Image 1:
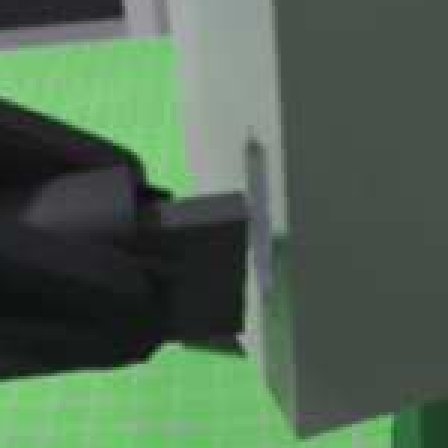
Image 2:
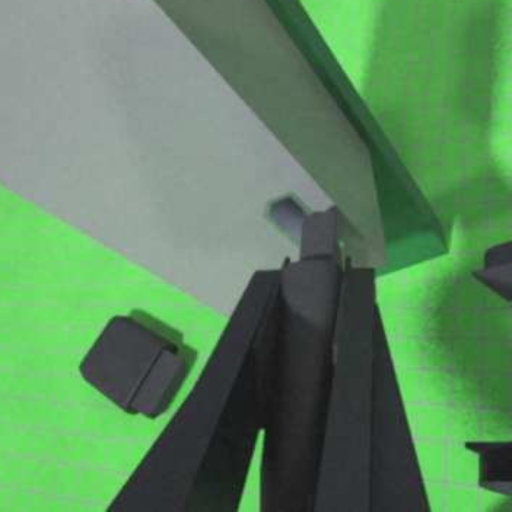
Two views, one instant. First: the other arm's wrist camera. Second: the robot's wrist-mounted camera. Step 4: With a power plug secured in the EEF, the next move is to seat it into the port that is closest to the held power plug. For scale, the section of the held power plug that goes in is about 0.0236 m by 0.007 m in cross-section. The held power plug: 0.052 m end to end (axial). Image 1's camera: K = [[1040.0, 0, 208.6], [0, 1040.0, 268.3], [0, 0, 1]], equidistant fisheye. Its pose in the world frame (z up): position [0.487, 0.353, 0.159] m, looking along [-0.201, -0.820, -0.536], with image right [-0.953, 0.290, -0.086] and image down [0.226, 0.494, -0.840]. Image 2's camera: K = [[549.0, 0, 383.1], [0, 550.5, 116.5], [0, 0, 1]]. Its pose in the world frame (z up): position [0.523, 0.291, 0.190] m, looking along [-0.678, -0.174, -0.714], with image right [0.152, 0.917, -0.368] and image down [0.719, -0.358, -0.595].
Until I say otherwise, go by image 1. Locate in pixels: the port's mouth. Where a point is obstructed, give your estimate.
(259, 224)
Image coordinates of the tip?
(242, 257)
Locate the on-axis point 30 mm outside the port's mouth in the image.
(29, 277)
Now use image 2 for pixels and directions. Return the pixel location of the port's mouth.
(301, 227)
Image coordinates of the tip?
(323, 239)
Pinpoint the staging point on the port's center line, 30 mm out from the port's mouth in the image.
(309, 362)
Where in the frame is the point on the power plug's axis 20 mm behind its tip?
(317, 328)
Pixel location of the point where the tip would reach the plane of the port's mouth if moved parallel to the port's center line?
(322, 224)
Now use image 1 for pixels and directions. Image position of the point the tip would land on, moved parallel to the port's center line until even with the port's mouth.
(272, 250)
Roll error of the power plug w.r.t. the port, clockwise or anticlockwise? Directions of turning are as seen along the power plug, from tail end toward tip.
clockwise
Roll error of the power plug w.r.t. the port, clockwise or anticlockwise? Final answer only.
clockwise
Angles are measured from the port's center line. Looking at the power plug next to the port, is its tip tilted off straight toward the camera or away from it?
Its tip is tilted off toward the camera.
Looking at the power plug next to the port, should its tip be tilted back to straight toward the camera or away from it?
Its tip should be tilted back away from the camera.
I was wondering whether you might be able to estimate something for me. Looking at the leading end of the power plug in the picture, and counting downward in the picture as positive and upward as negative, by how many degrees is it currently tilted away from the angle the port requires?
+5.7°
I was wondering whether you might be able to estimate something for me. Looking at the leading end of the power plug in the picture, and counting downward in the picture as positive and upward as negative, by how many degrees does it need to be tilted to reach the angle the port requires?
-5.7°
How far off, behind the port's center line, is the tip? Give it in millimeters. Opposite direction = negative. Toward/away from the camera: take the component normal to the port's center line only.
-3
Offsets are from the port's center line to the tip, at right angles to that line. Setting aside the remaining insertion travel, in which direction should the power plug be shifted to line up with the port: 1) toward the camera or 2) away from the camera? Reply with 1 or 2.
2
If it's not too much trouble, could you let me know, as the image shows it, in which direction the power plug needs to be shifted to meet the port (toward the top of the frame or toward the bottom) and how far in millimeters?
Toward the top of the frame, 4 mm
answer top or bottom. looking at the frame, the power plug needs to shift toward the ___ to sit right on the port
top
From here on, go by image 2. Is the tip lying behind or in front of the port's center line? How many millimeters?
1 mm in front
